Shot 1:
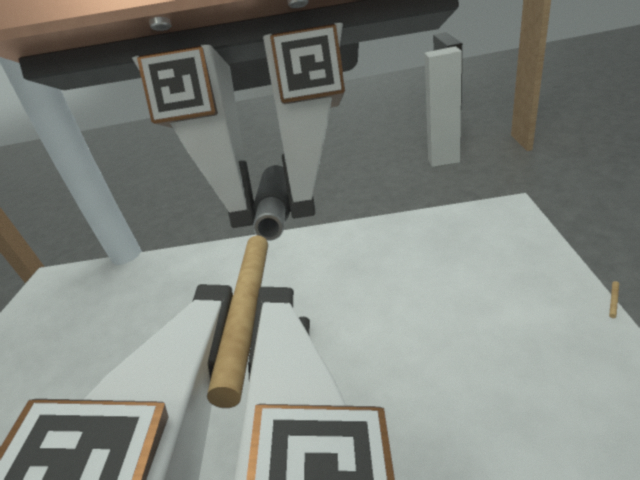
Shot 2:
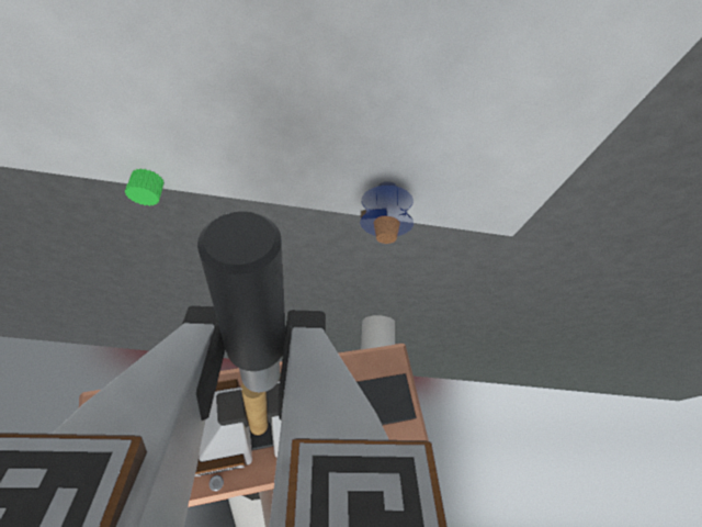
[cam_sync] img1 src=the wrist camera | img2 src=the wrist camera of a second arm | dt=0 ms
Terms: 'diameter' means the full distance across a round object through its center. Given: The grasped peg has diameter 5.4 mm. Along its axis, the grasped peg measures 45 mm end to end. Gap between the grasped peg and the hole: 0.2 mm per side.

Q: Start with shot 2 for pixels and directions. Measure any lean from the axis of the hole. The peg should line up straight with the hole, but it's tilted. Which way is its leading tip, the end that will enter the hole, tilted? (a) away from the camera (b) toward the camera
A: b

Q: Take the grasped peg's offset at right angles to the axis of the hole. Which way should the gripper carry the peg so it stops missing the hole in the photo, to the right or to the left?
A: It should carry it to the right.

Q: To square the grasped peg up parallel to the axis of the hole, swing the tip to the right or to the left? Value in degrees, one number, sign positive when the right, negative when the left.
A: -1

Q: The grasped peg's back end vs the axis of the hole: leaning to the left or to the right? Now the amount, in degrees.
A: Left, 1°

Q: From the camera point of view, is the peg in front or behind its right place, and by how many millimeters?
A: Behind, 1.3 mm
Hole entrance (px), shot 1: [268, 227]
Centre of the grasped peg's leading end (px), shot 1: [257, 244]
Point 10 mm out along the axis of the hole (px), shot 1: [265, 243]
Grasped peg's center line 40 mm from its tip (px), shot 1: [229, 374]
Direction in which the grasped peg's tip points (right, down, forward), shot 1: [-0.01, -0.53, 0.85]
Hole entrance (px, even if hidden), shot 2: [261, 374]
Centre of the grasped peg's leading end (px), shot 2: [253, 386]
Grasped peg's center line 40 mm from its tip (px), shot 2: [258, 422]
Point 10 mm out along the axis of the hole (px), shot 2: [263, 392]
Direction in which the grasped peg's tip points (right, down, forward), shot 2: [0.15, -0.52, -0.84]
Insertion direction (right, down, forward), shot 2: [0.09, -0.62, -0.78]
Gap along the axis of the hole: 8.4 mm
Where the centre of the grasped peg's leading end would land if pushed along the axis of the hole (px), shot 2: [250, 371]
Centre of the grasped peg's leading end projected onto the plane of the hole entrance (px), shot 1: [260, 231]
